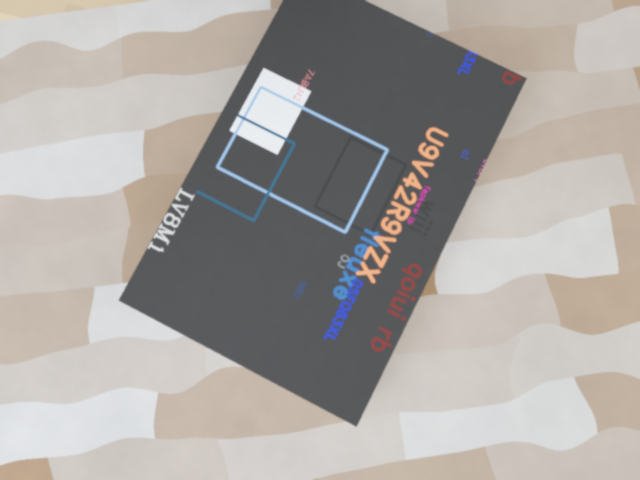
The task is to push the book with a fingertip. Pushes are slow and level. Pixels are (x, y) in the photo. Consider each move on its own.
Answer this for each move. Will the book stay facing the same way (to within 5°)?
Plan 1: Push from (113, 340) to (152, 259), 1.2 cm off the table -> No.
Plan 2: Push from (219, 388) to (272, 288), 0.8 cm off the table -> Yes.
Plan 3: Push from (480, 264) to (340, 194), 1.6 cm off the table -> Yes.
